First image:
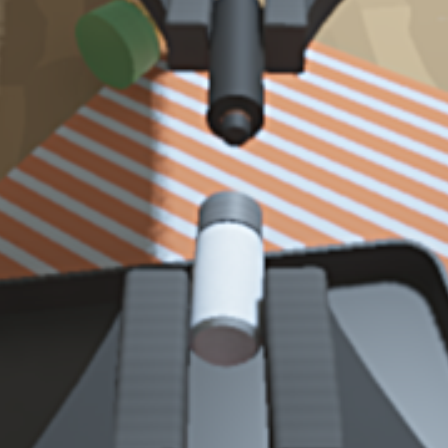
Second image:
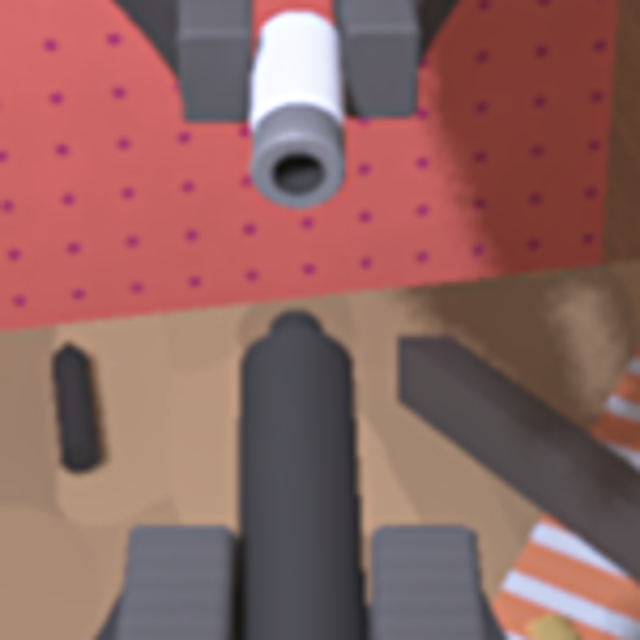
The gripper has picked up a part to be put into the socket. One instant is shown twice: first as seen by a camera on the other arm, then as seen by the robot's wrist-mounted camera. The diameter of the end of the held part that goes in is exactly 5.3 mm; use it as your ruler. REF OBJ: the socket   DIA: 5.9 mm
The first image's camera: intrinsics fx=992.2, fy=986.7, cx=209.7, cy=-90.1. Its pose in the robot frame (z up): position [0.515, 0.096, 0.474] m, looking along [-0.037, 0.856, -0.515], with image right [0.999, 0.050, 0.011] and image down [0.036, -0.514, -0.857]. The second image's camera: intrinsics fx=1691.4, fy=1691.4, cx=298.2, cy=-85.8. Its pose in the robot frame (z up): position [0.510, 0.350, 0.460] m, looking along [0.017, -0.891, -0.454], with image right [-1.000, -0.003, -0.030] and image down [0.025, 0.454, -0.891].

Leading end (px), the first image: (235, 137)
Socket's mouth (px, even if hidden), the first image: (230, 212)
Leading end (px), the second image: (295, 326)
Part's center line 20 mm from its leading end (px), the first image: (236, 72)
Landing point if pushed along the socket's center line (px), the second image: (296, 192)
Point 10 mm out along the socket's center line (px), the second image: (297, 236)
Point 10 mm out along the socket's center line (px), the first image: (232, 167)
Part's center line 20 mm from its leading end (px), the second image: (299, 502)
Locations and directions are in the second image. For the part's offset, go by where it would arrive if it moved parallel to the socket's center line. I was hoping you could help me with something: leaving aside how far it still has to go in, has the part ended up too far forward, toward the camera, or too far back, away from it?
back
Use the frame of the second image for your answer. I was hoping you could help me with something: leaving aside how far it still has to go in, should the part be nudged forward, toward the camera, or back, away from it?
forward
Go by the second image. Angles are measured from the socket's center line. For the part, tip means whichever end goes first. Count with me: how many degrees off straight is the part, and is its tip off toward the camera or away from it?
4 degrees, toward the camera.
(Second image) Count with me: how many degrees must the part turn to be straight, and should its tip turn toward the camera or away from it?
4 degrees, away from the camera.
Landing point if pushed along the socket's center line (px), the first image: (231, 224)
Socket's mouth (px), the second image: (298, 173)
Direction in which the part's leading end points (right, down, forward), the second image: [-0.02, -0.55, 0.83]
